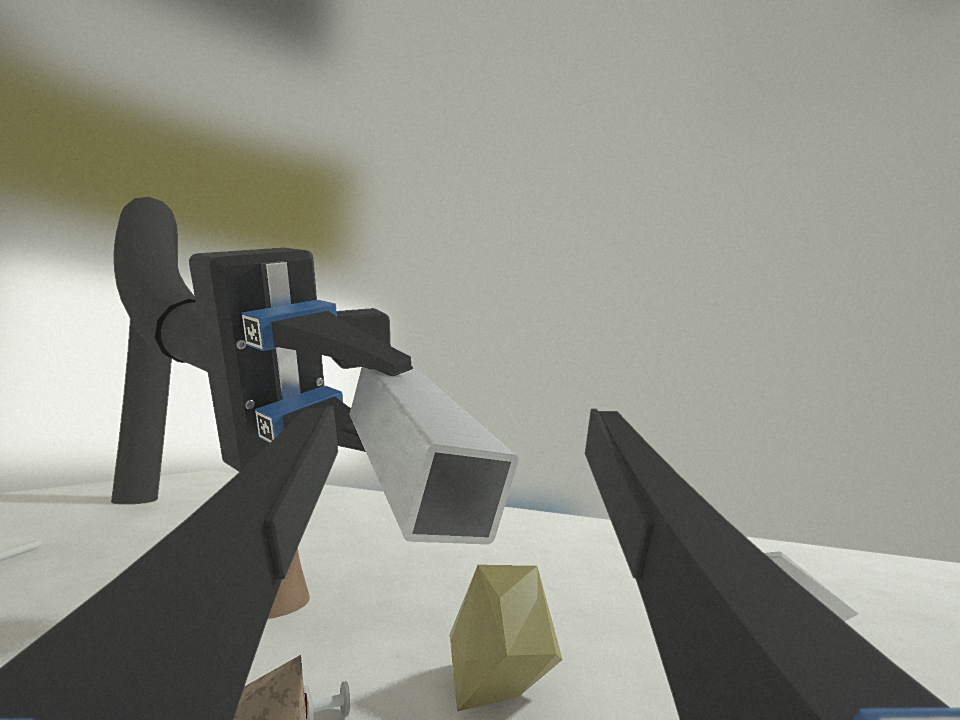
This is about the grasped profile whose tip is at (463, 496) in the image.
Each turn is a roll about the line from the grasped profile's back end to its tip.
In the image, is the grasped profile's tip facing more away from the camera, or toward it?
toward
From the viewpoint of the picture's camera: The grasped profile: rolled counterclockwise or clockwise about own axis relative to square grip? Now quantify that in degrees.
18 degrees clockwise
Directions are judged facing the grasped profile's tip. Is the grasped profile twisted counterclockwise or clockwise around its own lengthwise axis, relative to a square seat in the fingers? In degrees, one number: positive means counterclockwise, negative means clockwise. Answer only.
-18
